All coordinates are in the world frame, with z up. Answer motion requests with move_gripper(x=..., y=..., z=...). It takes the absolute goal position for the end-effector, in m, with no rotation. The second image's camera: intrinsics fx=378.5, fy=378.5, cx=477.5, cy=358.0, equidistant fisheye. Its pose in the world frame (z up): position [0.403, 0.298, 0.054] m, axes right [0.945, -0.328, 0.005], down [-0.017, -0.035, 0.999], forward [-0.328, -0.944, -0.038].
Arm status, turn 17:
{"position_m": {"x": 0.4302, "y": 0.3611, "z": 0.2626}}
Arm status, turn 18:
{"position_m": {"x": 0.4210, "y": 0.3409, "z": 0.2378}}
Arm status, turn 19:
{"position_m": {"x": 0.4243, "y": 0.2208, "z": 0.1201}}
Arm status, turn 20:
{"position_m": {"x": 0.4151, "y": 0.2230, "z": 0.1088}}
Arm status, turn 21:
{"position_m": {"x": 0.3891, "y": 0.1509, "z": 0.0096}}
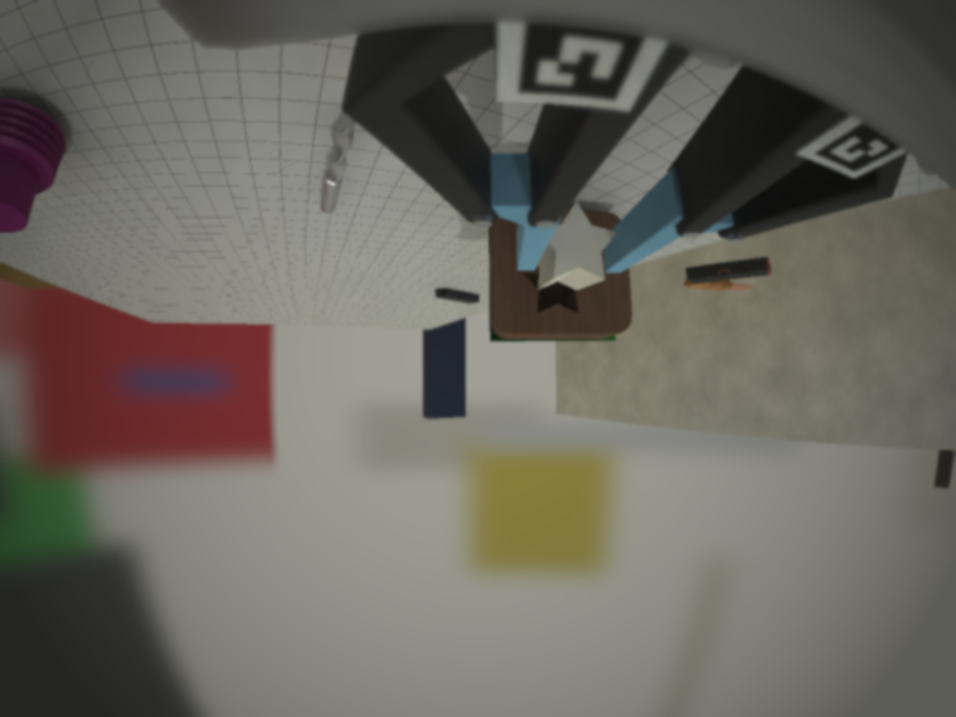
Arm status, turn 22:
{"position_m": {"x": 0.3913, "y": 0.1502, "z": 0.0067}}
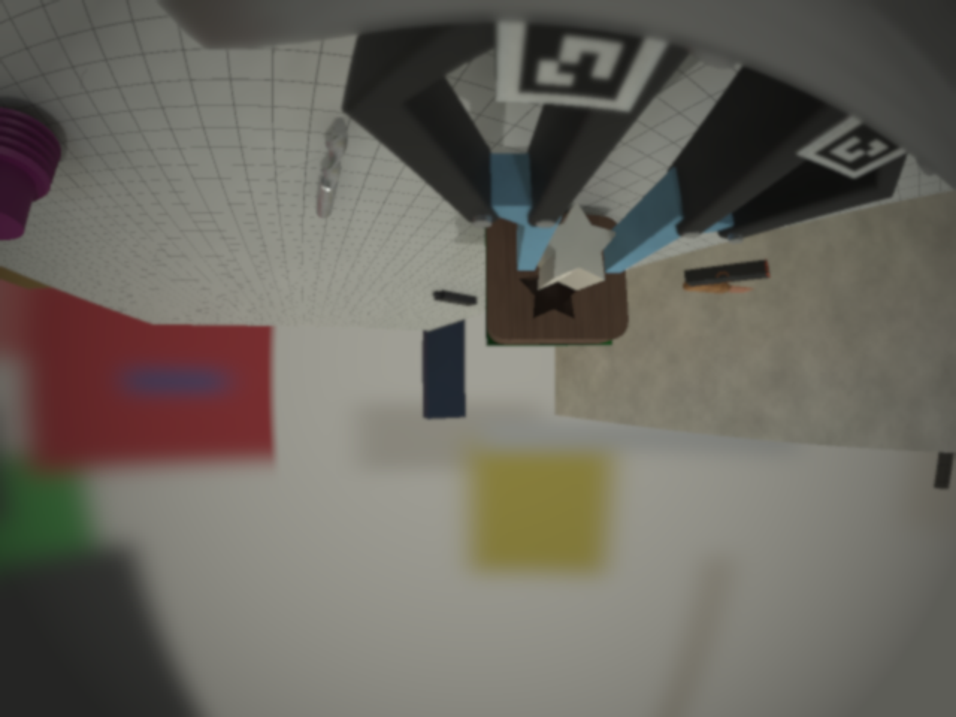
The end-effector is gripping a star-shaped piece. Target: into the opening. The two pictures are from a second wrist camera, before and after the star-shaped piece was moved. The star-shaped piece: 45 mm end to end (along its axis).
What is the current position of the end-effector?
{"x": 0.3913, "y": 0.1502, "z": 0.0067}
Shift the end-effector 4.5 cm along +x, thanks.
move_gripper(x=0.4363, y=0.1502, z=0.0067)
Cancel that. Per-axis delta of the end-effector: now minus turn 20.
{"x": -0.0238, "y": -0.0728, "z": -0.1021}
